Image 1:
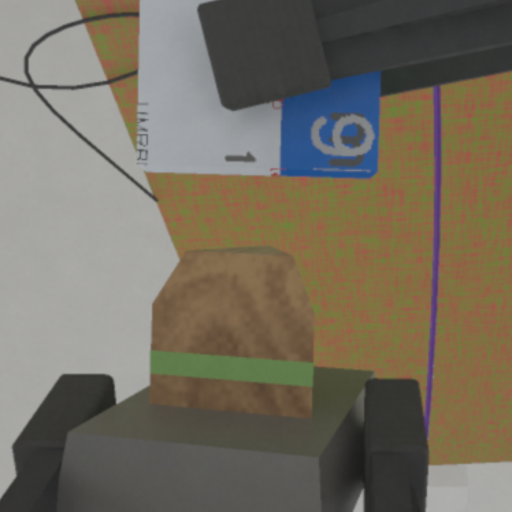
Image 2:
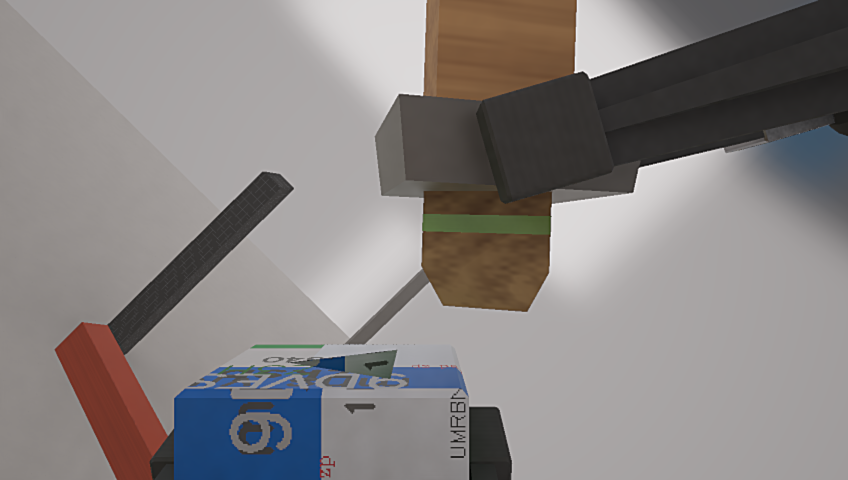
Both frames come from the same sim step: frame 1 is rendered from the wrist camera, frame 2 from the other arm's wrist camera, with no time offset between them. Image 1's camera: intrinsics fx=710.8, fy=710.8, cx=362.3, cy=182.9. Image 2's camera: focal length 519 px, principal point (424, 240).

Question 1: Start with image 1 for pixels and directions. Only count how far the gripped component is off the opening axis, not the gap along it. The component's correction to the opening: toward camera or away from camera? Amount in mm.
Away from camera, 25.0 mm.
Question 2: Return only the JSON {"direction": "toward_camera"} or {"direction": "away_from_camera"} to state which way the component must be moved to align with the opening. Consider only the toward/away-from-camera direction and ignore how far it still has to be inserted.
{"direction": "away_from_camera"}
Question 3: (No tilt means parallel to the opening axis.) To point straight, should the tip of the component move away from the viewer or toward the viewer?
toward
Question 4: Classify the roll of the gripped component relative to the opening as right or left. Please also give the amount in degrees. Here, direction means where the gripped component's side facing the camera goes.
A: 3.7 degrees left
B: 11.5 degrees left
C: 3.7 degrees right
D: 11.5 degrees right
B
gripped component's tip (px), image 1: (249, 250)
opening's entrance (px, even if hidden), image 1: (270, 172)
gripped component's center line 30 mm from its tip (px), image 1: (243, 453)
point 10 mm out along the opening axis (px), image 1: (269, 227)
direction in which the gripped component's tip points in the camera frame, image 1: [0.03, -1.00, 0.00]
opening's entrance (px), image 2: (358, 362)
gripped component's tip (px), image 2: (488, 306)
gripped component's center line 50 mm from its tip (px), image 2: (497, 48)
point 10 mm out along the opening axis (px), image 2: (358, 310)
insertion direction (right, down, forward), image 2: [0.00, 1.00, 0.00]
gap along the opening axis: 10.9 mm
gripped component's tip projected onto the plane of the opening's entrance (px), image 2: (488, 362)
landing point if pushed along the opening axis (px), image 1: (251, 176)
